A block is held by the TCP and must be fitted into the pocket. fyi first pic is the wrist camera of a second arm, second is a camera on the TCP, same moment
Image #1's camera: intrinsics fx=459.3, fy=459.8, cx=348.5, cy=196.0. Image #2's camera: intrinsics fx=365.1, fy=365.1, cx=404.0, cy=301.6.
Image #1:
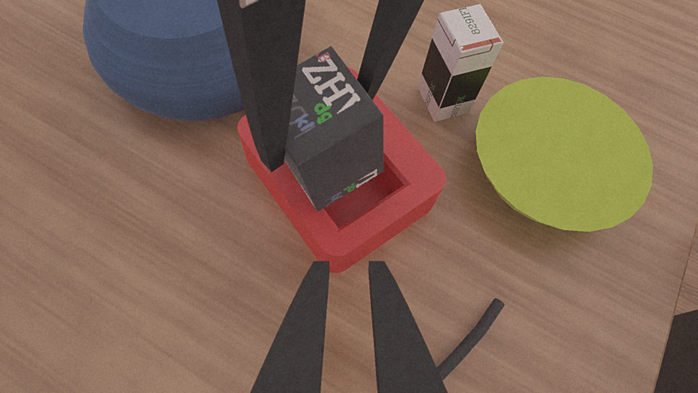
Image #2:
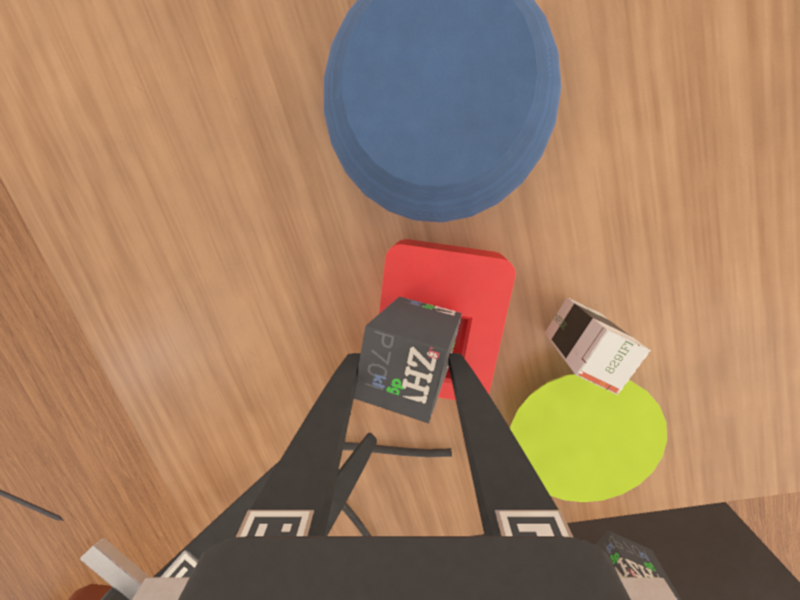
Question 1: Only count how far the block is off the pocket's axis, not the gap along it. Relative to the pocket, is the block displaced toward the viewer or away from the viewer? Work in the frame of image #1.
Away from the viewer
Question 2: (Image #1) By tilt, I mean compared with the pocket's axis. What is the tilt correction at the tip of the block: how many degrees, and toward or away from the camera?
5.8° toward the camera
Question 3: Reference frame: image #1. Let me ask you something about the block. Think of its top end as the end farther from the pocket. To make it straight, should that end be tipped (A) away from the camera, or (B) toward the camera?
A
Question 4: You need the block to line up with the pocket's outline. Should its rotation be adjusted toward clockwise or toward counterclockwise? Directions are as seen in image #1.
It should be adjusted toward counterclockwise.
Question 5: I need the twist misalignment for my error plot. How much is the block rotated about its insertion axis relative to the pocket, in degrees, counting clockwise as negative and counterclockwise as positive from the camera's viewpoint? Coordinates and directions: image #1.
-3.9°
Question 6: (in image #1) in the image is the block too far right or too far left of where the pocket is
too far left
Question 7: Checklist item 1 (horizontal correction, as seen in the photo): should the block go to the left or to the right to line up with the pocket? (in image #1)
Right
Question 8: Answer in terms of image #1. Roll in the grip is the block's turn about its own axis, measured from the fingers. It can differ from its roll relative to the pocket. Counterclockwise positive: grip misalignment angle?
-11.5°
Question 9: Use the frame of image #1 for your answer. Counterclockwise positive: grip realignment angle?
+11.5°
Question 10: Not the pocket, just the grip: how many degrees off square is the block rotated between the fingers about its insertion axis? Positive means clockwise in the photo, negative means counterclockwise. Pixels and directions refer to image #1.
11.5°
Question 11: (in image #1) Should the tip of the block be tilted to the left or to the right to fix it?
The tip should be tilted to the left.
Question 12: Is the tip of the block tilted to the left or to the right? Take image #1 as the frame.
The tip is tilted to the right.
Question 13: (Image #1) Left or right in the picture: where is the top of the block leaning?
Left
